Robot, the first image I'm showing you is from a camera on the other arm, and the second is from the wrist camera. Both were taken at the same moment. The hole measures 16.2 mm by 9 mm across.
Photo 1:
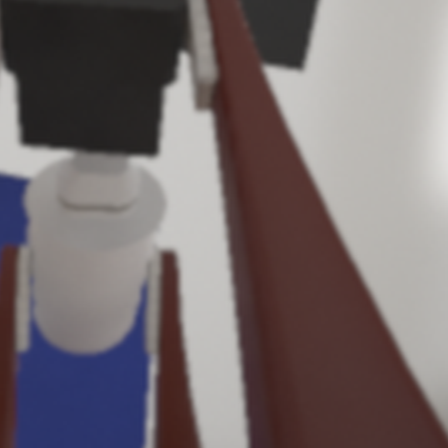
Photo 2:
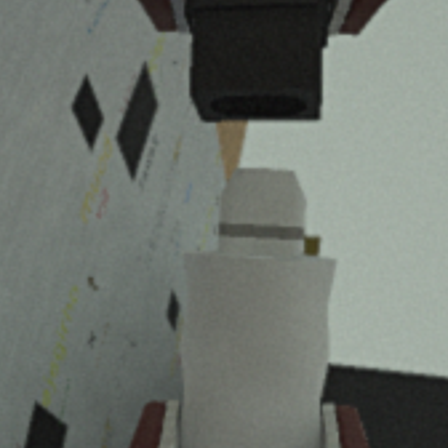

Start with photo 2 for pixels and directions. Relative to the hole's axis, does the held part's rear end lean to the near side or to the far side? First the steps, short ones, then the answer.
If it were straight, the held part would be seen about 73° from end-on
It's seen about 85° from end-on
Its rear end leans 85 - 73 = 12° to the far side, so its leading end points to the near side
=> Far side
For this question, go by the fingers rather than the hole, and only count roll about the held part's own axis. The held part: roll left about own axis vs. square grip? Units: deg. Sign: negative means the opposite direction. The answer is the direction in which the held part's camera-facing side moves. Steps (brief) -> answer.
Across its leading end, its midline runs from (235, 168) to (294, 171)
Square in the fingers, that would run from (235, 168) to (294, 171)
So it's rolled about 0°
=> 0
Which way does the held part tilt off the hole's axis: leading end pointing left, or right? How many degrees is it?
Right, 2 degrees
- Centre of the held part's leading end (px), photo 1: (100, 162)
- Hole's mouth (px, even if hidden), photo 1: (93, 120)
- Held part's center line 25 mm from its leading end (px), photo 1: (93, 225)
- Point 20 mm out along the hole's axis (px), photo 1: (91, 202)
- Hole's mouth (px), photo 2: (258, 106)
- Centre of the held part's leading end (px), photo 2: (264, 169)
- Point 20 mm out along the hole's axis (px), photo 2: (256, 219)
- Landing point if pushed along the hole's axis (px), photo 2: (265, 109)
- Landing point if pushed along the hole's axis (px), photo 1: (101, 115)
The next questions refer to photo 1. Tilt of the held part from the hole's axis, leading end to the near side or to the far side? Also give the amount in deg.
Near side, 13 degrees
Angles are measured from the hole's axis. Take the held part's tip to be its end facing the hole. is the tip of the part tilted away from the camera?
no
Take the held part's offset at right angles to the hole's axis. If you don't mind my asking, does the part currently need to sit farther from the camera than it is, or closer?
closer
